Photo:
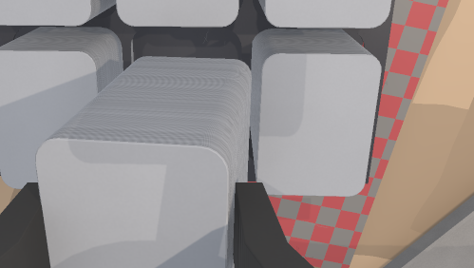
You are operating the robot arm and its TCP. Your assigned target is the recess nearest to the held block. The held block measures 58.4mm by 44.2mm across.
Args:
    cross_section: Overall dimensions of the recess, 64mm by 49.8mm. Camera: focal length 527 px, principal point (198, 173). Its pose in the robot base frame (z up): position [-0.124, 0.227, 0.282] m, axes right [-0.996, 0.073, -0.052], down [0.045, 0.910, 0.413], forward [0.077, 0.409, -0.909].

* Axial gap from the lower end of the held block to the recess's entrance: 47 mm
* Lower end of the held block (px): (191, 134)
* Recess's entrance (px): (186, 98)

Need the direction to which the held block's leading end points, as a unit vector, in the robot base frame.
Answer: [-0.10, 0.00, -1.00]

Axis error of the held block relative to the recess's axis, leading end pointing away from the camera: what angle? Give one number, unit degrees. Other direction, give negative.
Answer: -2

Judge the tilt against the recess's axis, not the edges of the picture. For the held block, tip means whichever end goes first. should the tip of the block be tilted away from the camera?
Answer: yes
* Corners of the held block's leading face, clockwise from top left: (130, 55), (252, 59), (246, 205), (138, 198)
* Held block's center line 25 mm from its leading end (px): (179, 160)
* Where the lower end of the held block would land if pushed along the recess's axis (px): (197, 98)
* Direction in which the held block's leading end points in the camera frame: [0.15, -0.42, 0.90]

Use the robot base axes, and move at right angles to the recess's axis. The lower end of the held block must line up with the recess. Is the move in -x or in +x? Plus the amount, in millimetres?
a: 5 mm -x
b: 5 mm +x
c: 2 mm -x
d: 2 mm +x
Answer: b
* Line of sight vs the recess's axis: 17 deg
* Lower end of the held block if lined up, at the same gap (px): (177, 134)
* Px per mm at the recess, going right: 2.2
